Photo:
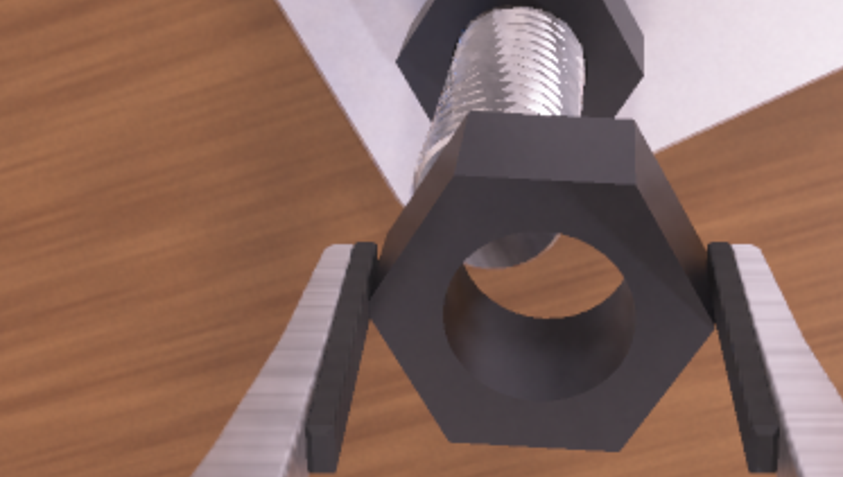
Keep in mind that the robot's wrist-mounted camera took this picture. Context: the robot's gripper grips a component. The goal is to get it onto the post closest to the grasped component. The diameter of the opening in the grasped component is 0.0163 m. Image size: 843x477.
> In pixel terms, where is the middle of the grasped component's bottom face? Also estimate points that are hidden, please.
[546, 241]

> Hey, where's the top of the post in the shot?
[490, 201]

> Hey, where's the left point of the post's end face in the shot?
[416, 188]

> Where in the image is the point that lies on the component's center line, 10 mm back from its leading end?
[541, 296]

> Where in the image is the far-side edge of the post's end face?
[479, 267]

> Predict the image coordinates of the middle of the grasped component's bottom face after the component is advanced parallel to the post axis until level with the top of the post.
[550, 209]

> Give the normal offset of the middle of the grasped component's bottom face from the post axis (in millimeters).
5.9 mm
